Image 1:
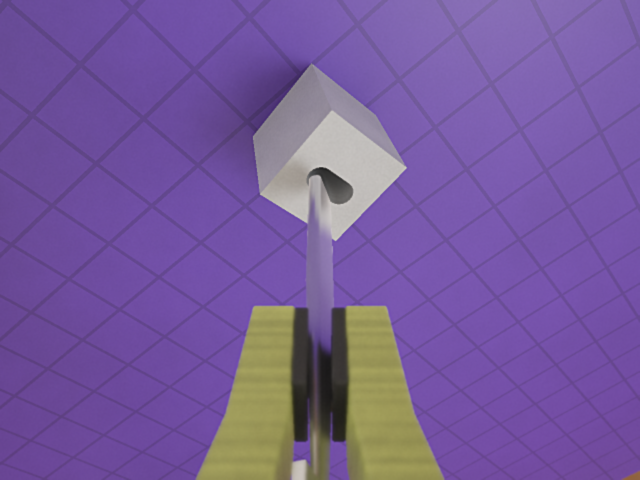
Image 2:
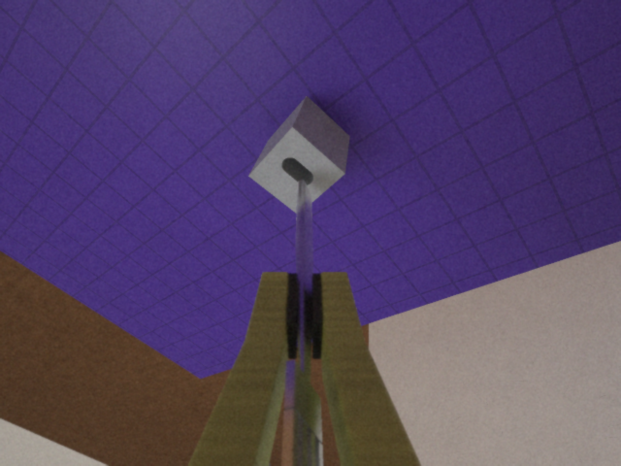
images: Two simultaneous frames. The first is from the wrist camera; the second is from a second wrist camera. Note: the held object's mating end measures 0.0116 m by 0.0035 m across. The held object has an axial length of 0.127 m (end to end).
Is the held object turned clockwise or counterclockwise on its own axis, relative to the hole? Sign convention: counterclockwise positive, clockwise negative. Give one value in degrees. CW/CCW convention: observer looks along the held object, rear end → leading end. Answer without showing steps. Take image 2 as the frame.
-30
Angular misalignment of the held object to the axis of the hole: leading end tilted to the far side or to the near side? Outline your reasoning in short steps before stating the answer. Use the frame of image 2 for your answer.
Leading end at (304, 186)
50 mm back along its center line: (304, 265)
If it were straight, that would be at (281, 267)
The difference has a component of 6.9 px to the near side
At about 2.14 px/mm, that's 6.9 / 2.14 = 3.2 mm
Its rear end leans asin(3.2 / 50) = 4° that way, so its leading end points to the far side
Final answer: far side
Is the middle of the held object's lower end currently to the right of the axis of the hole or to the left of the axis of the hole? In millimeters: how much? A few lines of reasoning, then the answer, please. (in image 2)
Leading end at (304, 186), hole at (297, 171)
Gap along the axis ≈ 5.5 mm
Pushed straight in, it lands at (306, 180)
Its miss has a component of 10.9 px right
Scale that way ≈ 2.23 px/mm
Offset = 10.9 / 2.23 = 4.9 mm
Final answer: right, 4.9 mm
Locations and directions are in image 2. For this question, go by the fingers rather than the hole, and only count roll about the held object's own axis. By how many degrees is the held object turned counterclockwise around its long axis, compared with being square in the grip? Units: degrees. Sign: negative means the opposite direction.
19
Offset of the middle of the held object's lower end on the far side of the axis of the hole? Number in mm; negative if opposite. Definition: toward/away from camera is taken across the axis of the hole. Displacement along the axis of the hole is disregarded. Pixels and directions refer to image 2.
2.8
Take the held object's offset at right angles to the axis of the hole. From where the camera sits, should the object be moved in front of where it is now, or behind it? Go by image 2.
in front
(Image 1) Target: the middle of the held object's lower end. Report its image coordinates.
(320, 185)
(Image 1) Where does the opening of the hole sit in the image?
(330, 186)
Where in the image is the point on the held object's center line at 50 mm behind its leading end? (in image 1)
(320, 311)
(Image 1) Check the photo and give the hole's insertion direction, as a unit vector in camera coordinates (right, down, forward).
[-0.15, -0.59, 0.80]
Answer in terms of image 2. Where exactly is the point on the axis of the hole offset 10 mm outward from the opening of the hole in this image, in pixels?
(293, 183)
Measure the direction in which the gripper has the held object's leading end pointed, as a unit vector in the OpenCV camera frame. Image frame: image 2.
[0.00, -0.61, 0.79]
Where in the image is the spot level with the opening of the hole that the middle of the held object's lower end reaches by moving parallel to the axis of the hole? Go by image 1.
(317, 175)
